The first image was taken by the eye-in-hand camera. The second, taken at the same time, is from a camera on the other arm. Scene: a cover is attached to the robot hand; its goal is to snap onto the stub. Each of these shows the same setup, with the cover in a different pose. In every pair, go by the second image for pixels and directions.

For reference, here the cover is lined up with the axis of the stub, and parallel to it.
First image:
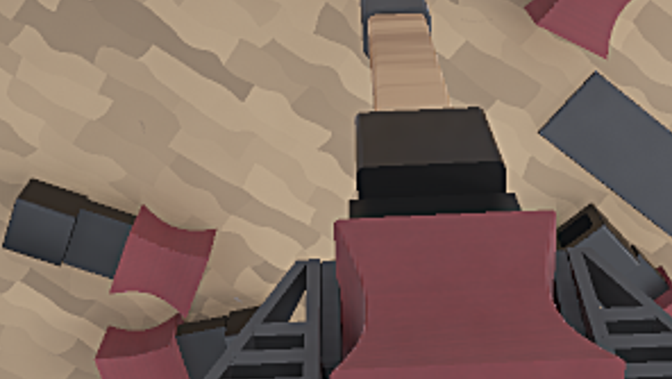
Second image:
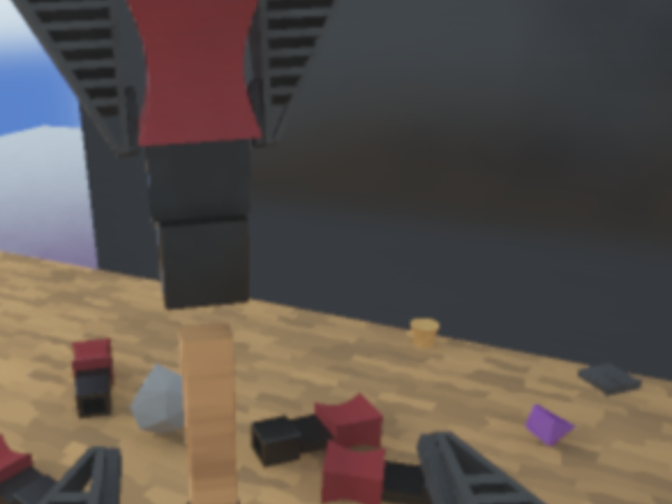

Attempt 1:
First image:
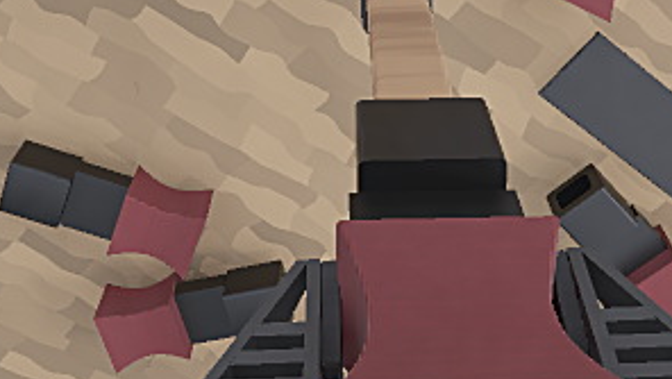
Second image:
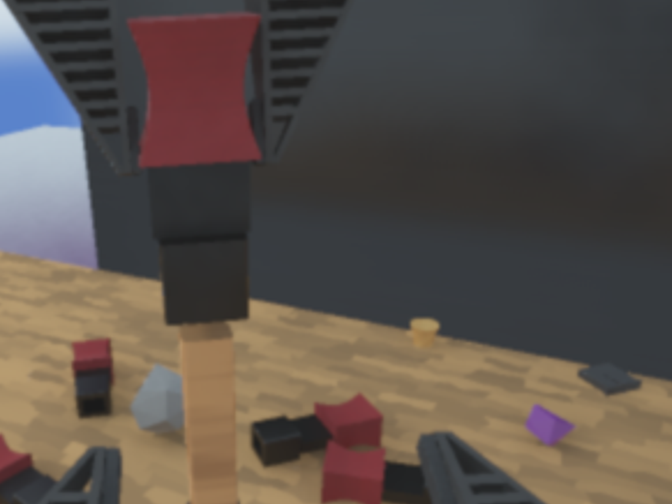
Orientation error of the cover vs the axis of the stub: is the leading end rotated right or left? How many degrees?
0°
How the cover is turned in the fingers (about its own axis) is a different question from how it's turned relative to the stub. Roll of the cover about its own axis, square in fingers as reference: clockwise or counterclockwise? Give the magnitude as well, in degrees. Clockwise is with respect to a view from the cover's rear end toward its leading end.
2° clockwise
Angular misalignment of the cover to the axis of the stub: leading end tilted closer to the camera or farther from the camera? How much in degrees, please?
1° farther
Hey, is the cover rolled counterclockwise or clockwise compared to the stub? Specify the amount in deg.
2° clockwise
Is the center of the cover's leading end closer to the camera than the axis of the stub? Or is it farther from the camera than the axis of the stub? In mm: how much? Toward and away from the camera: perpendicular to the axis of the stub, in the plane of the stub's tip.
0 mm
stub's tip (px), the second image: (205, 332)
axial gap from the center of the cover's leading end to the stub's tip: 7 mm

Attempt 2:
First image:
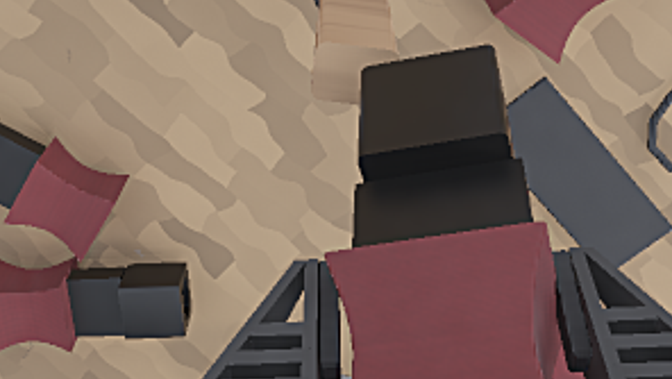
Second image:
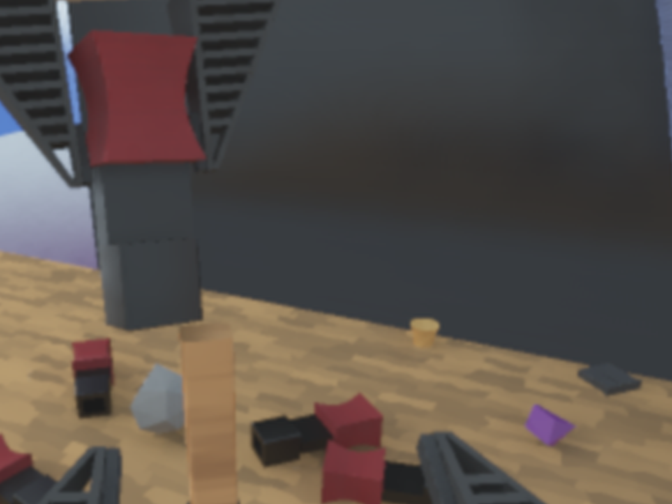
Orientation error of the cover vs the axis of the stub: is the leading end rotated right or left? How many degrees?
1° right
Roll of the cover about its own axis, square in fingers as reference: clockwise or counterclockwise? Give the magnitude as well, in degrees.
12° counterclockwise
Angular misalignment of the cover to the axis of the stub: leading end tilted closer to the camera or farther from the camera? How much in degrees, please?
18° closer
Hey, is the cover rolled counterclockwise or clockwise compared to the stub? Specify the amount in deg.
21° counterclockwise
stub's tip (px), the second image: (205, 332)
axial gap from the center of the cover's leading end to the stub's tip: 4 mm
